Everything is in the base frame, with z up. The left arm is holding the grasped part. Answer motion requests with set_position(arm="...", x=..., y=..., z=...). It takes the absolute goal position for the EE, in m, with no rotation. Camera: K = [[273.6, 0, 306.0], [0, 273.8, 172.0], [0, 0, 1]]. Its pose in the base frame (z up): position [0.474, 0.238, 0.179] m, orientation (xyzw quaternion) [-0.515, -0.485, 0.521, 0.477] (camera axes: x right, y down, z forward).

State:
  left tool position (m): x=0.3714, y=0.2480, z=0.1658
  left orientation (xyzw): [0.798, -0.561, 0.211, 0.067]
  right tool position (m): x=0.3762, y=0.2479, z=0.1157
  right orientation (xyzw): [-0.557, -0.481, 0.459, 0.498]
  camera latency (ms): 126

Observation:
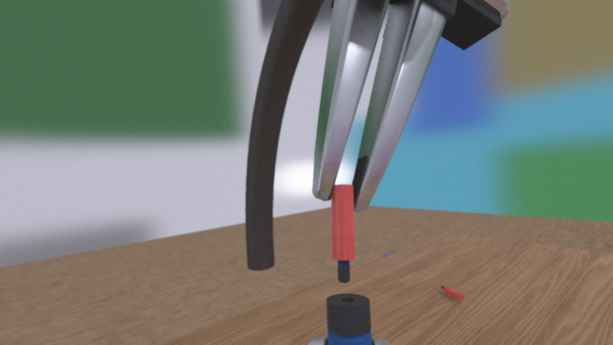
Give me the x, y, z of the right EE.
x=0.3762, y=0.2479, z=0.1157
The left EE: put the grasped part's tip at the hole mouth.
set_position(arm="left", x=0.3724, y=0.2488, z=0.1600)
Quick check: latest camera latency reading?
126 ms
